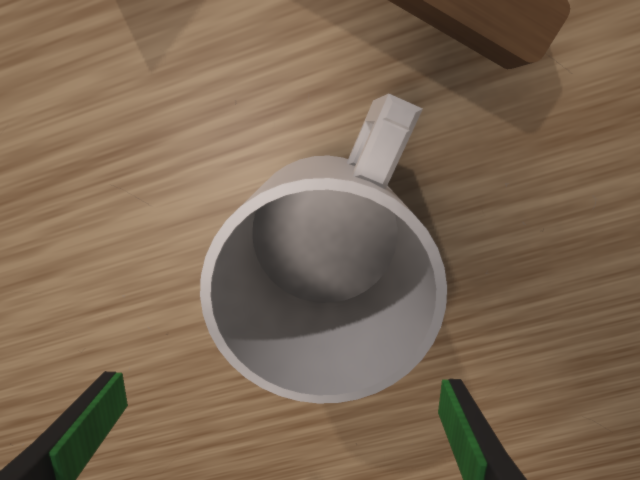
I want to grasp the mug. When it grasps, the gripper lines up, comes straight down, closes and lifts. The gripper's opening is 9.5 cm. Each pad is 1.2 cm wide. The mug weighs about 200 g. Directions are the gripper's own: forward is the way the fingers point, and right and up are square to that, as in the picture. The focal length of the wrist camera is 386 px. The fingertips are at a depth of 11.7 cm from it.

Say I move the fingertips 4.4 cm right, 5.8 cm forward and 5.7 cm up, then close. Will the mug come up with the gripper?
No
